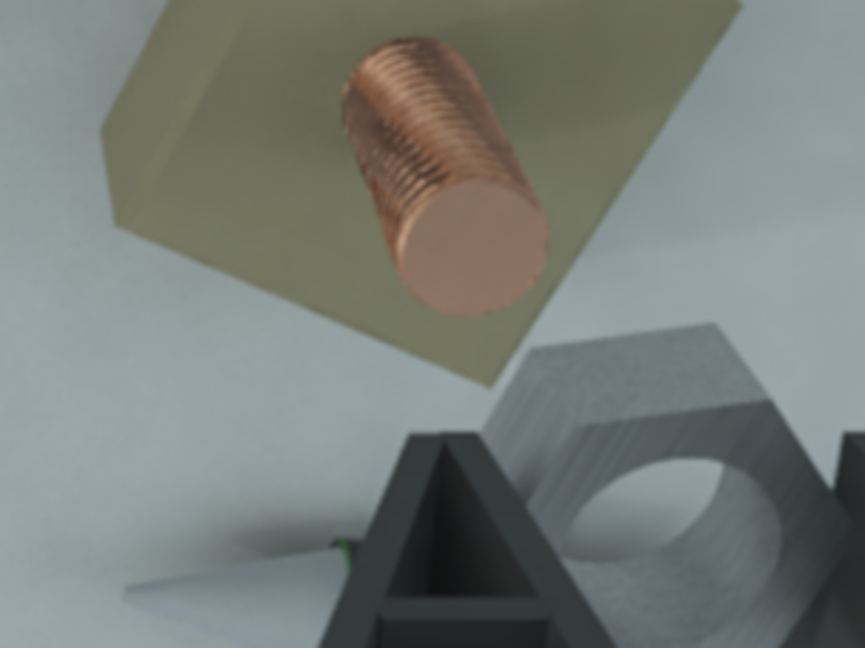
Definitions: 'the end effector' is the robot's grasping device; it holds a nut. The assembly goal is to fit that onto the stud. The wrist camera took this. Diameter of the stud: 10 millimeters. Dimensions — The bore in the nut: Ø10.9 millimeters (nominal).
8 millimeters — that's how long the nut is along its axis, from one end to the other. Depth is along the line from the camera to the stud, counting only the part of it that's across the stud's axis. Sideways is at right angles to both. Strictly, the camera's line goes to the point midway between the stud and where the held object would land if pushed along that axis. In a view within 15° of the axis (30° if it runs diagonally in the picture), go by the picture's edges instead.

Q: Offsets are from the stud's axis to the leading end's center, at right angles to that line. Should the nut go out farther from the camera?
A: Yes

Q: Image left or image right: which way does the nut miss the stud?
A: Image right

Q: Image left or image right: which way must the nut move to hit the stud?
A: Image left

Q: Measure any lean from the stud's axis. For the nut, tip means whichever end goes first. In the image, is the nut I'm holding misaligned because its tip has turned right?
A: No

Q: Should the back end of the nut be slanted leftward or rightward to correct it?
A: It should be slanted leftward.
